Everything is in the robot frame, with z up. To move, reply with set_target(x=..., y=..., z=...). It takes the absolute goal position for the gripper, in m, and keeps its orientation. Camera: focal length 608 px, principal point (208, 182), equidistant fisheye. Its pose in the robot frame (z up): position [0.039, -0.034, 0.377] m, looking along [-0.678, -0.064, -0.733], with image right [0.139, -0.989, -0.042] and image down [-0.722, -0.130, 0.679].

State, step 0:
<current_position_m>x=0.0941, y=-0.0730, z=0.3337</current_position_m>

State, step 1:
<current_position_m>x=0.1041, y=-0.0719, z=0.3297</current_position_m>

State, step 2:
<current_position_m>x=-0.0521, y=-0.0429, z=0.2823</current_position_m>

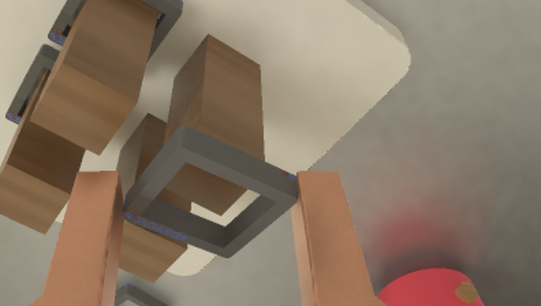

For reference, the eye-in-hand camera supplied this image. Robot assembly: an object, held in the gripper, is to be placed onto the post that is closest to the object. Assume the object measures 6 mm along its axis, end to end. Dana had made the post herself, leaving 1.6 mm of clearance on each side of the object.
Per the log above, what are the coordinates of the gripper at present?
x=-0.0521, y=-0.0429, z=0.2823

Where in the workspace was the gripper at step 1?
x=0.1041, y=-0.0719, z=0.3297

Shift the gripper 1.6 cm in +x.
set_target(x=-0.0361, y=-0.0429, z=0.2823)

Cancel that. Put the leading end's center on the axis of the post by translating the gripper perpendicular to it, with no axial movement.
set_target(x=-0.0577, y=-0.0438, z=0.2823)
